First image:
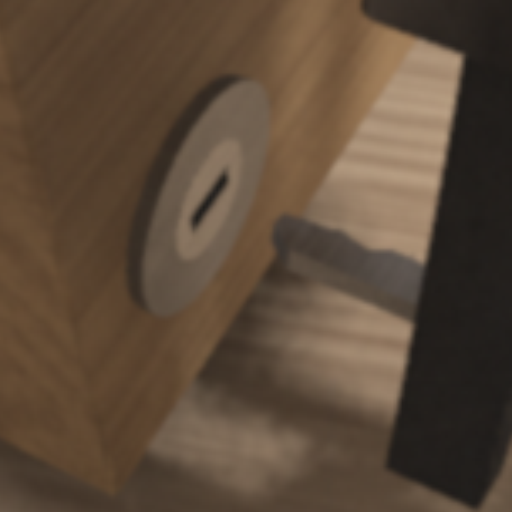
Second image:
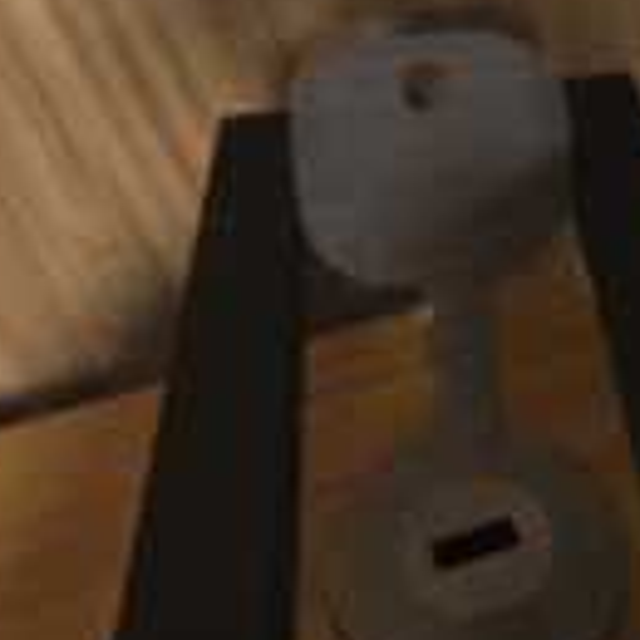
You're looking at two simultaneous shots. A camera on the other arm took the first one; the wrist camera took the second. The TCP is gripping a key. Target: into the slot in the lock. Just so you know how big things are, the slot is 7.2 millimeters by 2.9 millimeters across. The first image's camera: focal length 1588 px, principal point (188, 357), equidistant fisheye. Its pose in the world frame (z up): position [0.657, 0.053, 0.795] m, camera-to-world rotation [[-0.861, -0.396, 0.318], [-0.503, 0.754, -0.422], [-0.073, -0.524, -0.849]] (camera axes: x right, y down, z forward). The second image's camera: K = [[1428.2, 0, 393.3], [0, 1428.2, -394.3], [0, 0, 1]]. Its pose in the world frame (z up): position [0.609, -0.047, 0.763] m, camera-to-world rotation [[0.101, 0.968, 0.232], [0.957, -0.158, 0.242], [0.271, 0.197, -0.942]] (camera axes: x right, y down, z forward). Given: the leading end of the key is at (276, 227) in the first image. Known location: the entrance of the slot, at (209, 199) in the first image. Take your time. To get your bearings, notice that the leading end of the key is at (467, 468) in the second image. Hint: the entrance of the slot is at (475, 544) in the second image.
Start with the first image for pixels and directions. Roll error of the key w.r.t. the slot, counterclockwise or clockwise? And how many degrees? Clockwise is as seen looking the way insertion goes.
Clockwise, 14 degrees

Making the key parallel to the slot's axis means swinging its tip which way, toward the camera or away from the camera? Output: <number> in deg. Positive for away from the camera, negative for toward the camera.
0
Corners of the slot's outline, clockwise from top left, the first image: (226, 164), (228, 182), (191, 235), (189, 216)
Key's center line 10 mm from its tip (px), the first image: (370, 267)
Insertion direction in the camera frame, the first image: [-0.86, -0.40, 0.32]
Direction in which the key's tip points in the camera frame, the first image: [-0.86, -0.40, 0.32]
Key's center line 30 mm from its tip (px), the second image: (430, 134)
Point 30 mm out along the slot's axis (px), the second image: (440, 221)
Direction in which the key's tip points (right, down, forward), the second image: [0.10, 0.97, 0.23]
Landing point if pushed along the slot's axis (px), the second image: (475, 544)
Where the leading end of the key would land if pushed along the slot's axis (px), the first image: (209, 199)

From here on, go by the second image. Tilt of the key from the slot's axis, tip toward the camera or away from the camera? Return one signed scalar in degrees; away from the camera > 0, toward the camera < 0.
0
